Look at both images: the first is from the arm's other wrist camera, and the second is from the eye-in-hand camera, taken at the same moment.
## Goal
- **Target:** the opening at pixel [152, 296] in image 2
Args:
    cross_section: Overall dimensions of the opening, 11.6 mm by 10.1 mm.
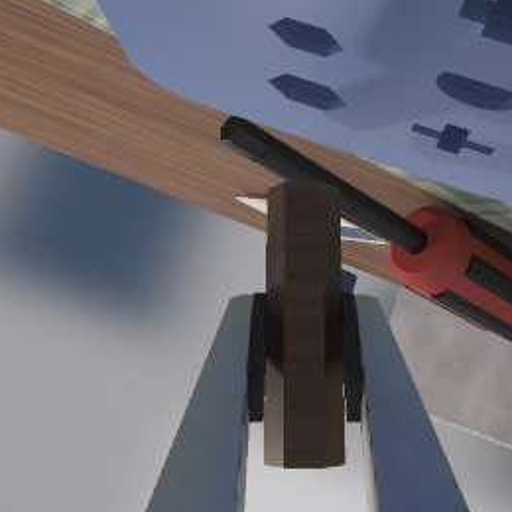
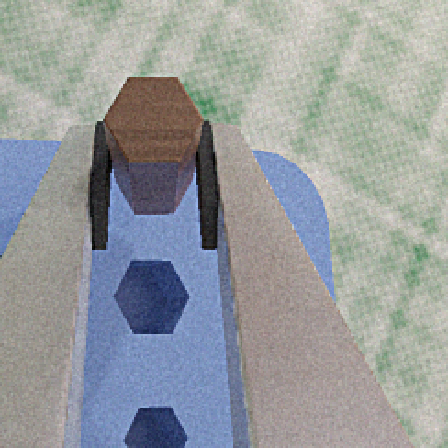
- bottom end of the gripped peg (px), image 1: (303, 188)
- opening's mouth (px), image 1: (307, 93)
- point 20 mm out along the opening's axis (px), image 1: (256, 231)
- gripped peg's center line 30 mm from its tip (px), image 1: (304, 404)
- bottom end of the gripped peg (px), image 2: (153, 180)
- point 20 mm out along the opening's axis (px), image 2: (203, 283)
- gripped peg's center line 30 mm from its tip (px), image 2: (153, 133)
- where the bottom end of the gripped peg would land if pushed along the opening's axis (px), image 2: (132, 191)
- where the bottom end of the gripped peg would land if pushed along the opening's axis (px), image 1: (323, 131)
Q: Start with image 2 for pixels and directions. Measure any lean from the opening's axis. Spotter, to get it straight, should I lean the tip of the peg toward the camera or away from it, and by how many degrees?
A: Toward the camera, 18°
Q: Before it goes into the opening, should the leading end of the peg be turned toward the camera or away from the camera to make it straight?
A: toward
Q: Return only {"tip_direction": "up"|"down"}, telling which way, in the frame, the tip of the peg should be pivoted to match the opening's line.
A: {"tip_direction": "up"}
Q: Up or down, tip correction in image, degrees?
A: Up 7°
